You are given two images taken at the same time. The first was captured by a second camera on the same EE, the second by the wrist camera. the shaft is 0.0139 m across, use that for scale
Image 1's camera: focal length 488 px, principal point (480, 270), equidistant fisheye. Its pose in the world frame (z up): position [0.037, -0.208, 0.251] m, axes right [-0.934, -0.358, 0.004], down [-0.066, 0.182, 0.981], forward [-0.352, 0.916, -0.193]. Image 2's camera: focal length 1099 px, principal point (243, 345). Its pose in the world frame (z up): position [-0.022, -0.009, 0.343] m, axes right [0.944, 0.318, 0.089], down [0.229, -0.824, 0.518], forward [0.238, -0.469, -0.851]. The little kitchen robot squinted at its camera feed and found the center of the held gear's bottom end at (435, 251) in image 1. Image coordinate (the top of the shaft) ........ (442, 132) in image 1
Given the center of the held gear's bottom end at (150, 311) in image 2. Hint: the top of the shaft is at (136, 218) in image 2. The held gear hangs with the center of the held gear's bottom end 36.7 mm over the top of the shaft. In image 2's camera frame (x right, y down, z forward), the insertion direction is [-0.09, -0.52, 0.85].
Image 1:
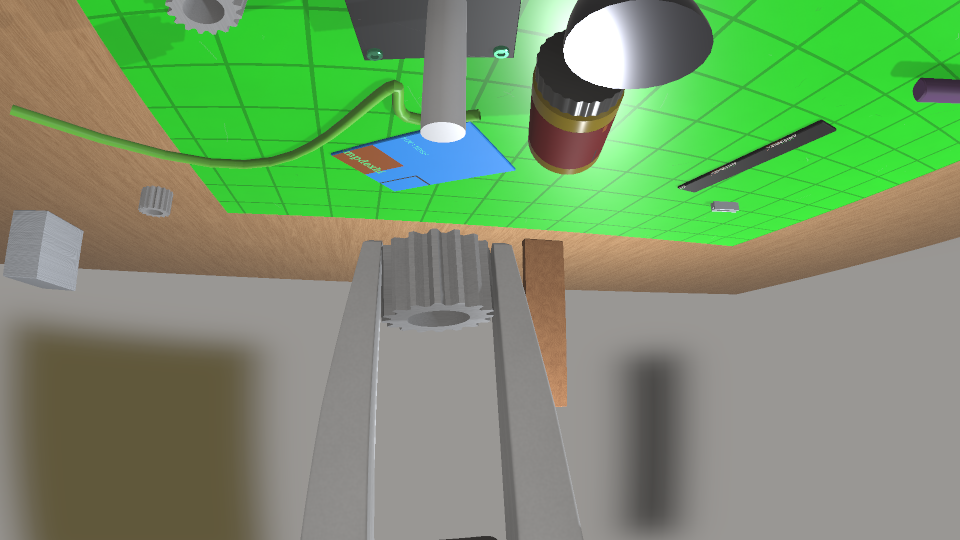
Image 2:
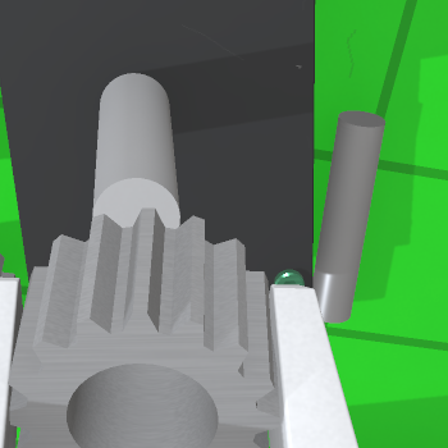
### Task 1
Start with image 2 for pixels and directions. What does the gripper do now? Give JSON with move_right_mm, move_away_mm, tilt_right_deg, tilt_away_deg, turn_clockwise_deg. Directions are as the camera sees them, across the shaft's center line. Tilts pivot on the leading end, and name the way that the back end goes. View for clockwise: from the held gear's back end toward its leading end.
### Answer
{"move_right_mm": -1.6, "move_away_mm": 3.7, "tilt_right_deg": 4, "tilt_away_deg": -9, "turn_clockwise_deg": 0}

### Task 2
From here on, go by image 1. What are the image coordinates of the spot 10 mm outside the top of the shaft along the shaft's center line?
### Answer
(442, 162)

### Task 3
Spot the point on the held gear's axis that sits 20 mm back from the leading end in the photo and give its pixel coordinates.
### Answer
(438, 318)

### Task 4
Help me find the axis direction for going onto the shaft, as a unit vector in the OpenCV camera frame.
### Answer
[0.00, -0.98, 0.19]

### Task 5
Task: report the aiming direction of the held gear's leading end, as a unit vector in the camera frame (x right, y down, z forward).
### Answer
[-0.08, -0.94, 0.34]

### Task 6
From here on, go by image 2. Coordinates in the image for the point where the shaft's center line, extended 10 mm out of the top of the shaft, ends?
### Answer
(137, 246)

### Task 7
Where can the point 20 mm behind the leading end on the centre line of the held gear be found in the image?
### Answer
(142, 419)

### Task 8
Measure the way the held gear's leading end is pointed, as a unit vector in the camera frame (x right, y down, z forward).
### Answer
[-0.02, -0.65, 0.76]

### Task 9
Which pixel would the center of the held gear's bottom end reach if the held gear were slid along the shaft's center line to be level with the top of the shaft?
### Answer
(146, 197)

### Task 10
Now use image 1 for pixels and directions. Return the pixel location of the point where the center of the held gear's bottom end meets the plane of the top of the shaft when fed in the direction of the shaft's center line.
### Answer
(437, 138)

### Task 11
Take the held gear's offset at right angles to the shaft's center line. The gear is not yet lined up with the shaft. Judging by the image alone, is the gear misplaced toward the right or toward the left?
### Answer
Toward the left
